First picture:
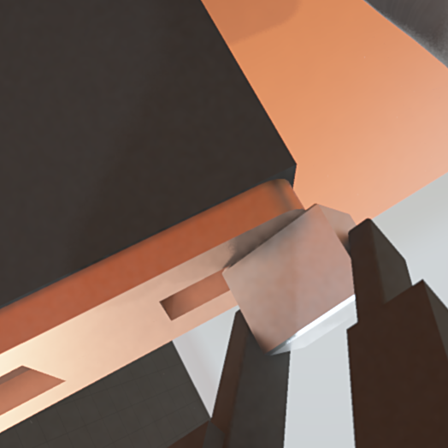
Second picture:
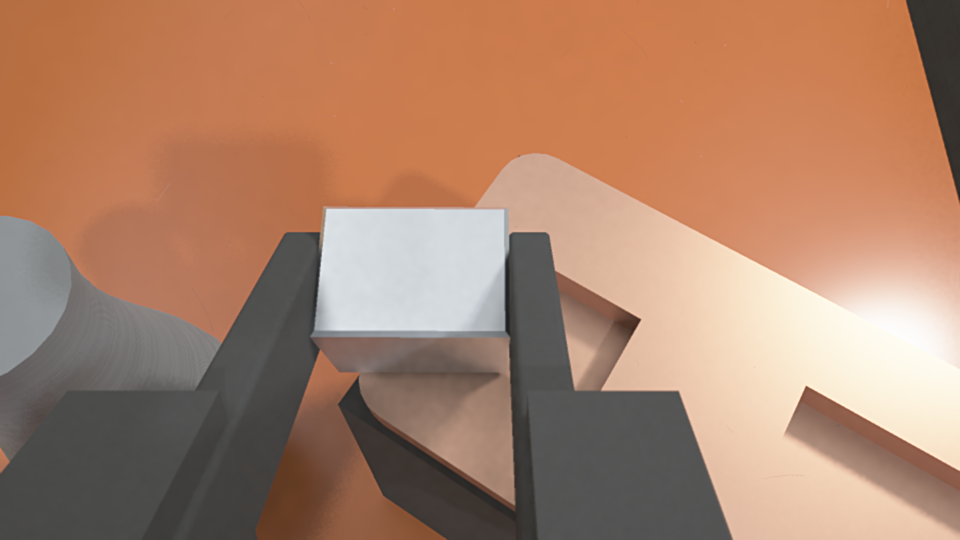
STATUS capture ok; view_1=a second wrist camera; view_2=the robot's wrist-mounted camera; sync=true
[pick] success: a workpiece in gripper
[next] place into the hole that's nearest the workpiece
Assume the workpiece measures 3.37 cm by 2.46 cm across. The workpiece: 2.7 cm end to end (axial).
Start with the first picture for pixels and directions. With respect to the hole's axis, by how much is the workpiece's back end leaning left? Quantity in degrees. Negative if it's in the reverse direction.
1
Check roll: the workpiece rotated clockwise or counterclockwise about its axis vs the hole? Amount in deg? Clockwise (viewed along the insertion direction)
32° counterclockwise
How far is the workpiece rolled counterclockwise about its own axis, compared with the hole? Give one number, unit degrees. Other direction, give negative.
32
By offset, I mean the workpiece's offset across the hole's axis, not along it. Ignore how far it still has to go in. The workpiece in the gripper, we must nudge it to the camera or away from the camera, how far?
Away from the camera, 7.9 mm.
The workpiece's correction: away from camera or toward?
Away from the camera.
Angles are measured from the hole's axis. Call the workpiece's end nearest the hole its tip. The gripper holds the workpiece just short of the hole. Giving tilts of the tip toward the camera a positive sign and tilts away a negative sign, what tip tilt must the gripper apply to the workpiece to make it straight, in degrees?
+2°
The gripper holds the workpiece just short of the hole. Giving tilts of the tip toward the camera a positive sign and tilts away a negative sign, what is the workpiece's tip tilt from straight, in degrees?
-2°
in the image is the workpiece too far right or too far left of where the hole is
too far right
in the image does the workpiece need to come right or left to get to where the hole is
left
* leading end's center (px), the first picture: (286, 240)
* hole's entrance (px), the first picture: (220, 283)
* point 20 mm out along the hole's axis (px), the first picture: (252, 342)
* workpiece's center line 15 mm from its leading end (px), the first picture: (312, 284)
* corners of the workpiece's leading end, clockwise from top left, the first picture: (224, 269), (314, 203), (344, 213), (263, 271)
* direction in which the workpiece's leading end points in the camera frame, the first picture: [-0.49, -0.82, 0.30]
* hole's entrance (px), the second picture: (538, 326)
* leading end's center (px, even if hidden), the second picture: (424, 316)
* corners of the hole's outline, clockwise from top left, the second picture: (500, 239), (641, 319), (581, 423), (434, 333)
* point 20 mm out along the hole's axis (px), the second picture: (546, 289)
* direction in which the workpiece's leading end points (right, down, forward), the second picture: [-0.01, 0.37, 0.93]
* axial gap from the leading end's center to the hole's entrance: 0.6 mm
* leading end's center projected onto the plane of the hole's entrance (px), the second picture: (425, 317)
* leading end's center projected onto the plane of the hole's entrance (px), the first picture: (285, 238)
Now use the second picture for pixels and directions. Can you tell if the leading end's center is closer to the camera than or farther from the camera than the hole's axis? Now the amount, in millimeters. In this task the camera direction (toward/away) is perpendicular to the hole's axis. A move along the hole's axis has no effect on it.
2.3 mm farther
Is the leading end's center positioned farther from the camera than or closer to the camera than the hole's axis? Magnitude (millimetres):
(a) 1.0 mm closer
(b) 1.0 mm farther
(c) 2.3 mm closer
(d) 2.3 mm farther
d
